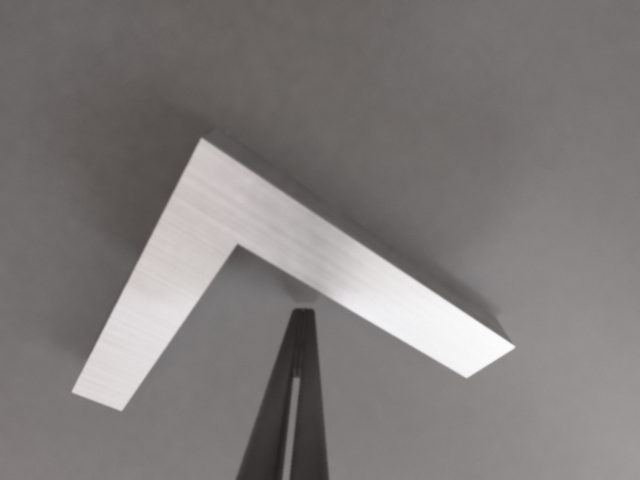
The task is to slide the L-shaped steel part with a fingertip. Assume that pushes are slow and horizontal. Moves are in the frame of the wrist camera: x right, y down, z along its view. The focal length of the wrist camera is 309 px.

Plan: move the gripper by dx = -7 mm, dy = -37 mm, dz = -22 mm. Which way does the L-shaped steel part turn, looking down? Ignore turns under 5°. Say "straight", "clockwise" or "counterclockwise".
counterclockwise

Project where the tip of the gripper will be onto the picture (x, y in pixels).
(281, 216)

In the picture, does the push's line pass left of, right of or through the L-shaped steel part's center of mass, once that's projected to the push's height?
Right of it

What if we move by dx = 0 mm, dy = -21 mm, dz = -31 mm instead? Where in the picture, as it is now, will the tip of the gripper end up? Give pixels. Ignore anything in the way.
(298, 265)
